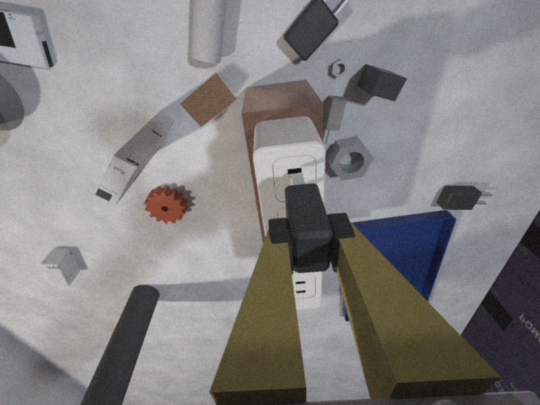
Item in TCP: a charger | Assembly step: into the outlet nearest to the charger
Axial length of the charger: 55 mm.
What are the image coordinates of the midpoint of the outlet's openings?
(295, 180)
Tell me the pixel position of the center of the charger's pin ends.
(297, 183)
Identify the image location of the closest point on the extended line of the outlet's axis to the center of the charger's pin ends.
(296, 184)
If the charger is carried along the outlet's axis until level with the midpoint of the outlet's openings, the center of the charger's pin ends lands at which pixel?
(296, 178)
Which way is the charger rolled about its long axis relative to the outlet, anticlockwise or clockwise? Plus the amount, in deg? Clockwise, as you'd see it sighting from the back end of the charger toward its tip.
clockwise, 1.1°
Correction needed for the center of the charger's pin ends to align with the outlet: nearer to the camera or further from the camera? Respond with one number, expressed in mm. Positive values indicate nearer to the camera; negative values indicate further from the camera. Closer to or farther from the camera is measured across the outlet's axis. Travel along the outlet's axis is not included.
-0.7
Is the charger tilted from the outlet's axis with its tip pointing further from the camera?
no
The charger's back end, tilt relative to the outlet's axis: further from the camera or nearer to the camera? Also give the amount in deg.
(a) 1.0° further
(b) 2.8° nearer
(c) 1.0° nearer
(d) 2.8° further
d
